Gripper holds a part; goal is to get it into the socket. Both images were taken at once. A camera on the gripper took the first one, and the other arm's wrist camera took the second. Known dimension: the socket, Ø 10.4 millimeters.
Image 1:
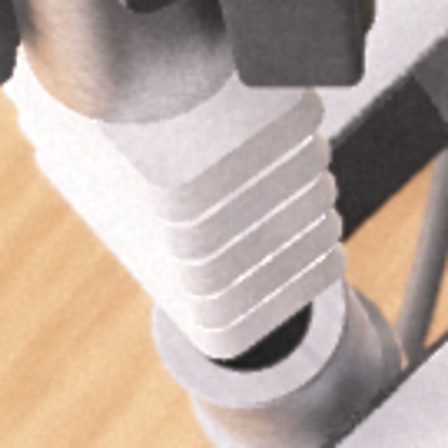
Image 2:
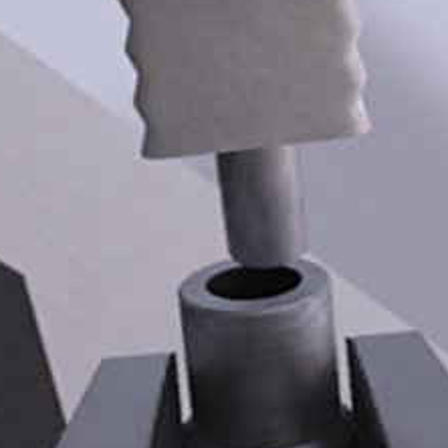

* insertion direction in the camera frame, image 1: [0.06, 0.24, 0.97]
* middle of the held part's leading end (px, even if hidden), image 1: (216, 289)

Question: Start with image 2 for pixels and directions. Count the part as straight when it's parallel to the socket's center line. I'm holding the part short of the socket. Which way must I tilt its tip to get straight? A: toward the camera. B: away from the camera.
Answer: A

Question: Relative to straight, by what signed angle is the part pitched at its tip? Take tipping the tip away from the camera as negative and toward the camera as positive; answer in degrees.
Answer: -8°
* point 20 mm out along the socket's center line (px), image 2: (237, 106)

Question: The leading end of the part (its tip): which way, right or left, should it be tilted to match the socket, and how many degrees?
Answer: Left, 2°

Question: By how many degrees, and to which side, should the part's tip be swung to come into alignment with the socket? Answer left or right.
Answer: 2 degrees, left
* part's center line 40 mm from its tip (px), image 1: (136, 30)
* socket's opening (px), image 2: (253, 281)
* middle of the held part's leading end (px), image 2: (268, 248)
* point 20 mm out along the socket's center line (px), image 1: (185, 223)

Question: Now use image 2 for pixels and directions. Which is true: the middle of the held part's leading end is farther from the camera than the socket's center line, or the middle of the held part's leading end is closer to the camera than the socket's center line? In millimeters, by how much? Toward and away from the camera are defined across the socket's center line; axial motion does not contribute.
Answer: farther, 1.0 mm

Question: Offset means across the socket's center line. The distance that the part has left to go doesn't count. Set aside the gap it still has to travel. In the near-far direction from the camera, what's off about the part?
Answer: It's too far from the camera.
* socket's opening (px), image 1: (250, 311)
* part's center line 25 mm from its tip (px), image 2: (242, 35)
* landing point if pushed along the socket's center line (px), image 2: (271, 276)
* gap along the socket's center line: 3.3 mm
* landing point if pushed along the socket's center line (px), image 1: (226, 302)
